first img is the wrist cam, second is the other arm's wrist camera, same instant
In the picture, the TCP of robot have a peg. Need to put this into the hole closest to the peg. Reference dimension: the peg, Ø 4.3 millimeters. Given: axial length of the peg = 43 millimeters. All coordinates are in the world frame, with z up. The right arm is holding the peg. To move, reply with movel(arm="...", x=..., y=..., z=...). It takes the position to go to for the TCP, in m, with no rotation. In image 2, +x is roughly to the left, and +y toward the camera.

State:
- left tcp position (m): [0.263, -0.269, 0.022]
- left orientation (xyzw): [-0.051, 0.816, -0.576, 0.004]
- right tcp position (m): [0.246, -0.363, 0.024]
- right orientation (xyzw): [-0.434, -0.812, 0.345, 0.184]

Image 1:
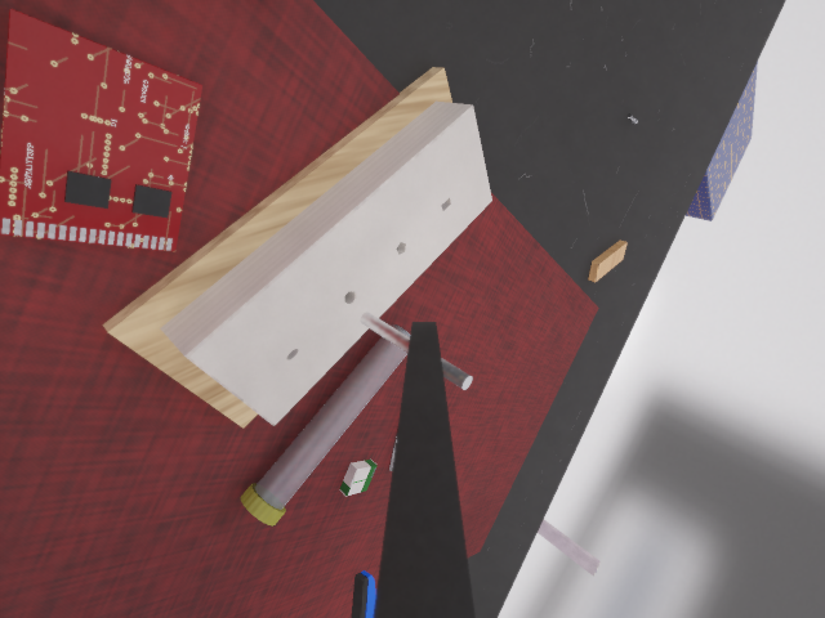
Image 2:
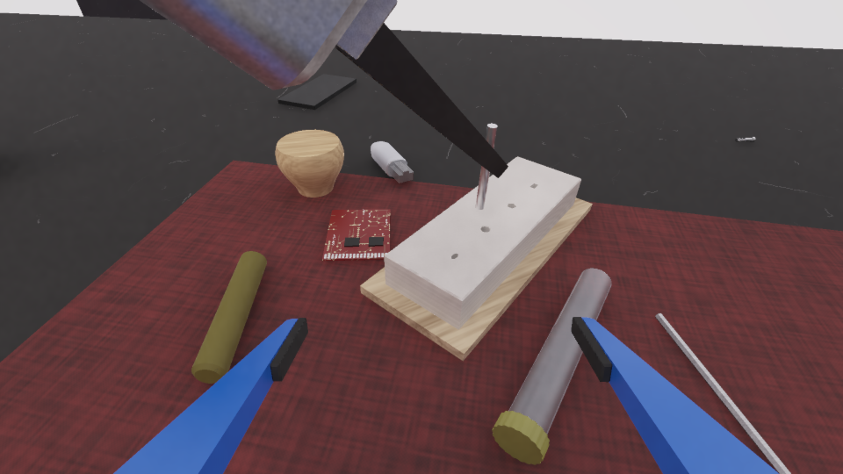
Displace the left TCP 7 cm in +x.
movel(arm="left", x=0.333, y=-0.269, z=0.022)
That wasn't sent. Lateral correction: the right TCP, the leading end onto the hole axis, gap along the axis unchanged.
movel(arm="right", x=0.241, y=-0.365, z=0.024)
